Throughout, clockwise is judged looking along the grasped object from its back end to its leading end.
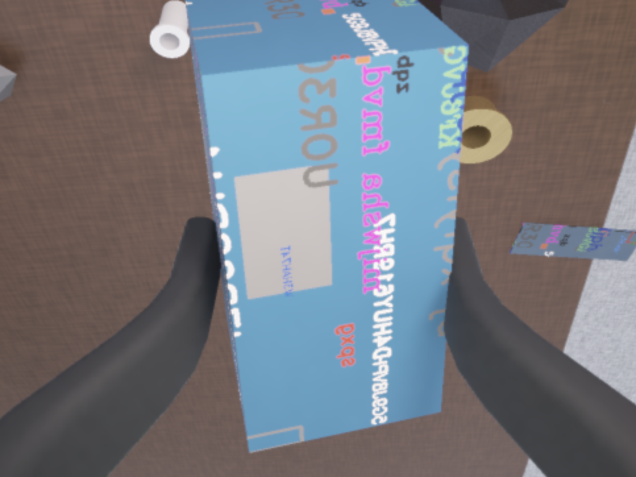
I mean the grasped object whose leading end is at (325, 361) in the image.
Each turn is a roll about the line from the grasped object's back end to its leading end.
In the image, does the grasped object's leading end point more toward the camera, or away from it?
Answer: away
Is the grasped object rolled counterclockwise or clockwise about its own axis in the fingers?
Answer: counterclockwise
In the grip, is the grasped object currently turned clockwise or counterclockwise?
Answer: counterclockwise
